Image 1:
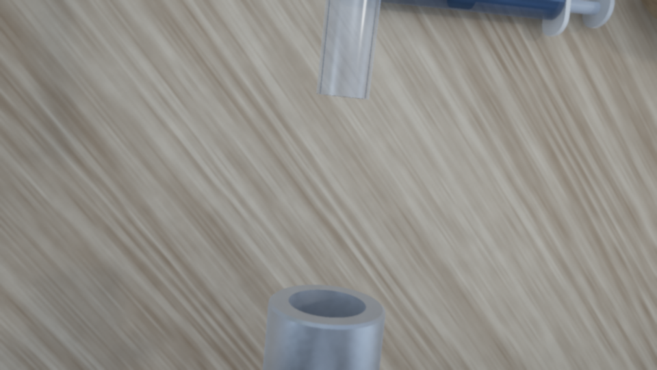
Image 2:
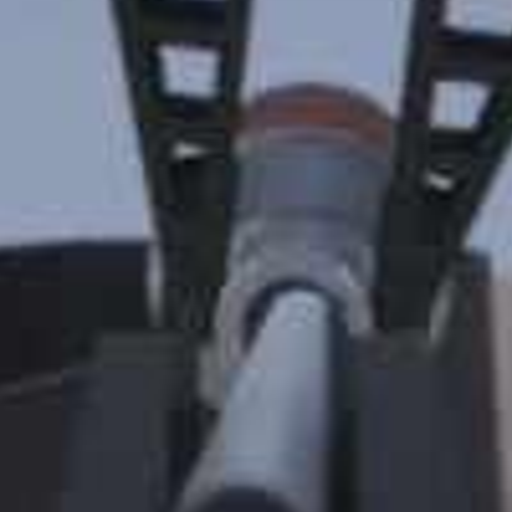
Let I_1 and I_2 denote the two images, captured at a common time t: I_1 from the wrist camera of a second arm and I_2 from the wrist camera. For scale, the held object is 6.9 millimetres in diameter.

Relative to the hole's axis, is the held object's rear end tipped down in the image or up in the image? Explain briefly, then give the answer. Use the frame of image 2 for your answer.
Tip at (301, 325)
50 mm back along its center line: (290, 369)
If it were straight, that would be at (289, 432)
The difference has a component of 62.6 px up in the image
At about 12.58 px/mm, that's 62.6 / 12.58 = 5.0 mm
Its rear end leans asin(5.0 / 50) = 6° that way, so its tip points down in the image
Answer: Up
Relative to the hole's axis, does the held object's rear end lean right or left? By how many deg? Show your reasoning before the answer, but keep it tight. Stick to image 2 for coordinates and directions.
Tip at (301, 325)
50 mm back along its center line: (290, 369)
If it were straight, that would be at (289, 432)
The difference has a component of 0.7 px right
At about 12.48 px/mm, that's 0.7 / 12.48 = 0.1 mm
Its rear end leans asin(0.1 / 50) = 0° that way
Answer: 0°
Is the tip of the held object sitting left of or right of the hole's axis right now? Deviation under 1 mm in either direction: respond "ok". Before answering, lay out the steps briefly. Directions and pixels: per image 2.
Tip at (301, 325), hole at (292, 329)
Gap along the axis ≈ 29.8 mm
Pushed straight in, it lands at (306, 279)
Its miss has a component of 14.2 px right
Scale that way ≈ 8.96 px/mm
Offset = 14.2 / 8.96 = 1.6 mm
Answer: Right
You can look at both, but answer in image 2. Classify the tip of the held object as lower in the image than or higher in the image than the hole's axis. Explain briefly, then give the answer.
Tip at (301, 325), hole at (292, 329)
Gap along the axis ≈ 29.8 mm
Pushed straight in, it lands at (306, 279)
Its miss has a component of 49.9 px up in the image
Scale that way ≈ 9.02 px/mm
Offset = 49.9 / 9.02 = 5.5 mm
Answer: Higher
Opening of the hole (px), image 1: (327, 302)
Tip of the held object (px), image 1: (342, 96)
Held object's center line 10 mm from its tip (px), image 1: (351, 16)
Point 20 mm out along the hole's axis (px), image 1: (340, 169)
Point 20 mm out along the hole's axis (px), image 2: (288, 362)
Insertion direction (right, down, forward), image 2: [0.02, 0.04, 1.00]
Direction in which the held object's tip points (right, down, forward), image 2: [0.02, 0.14, 0.99]
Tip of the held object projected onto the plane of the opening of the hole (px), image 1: (321, 316)
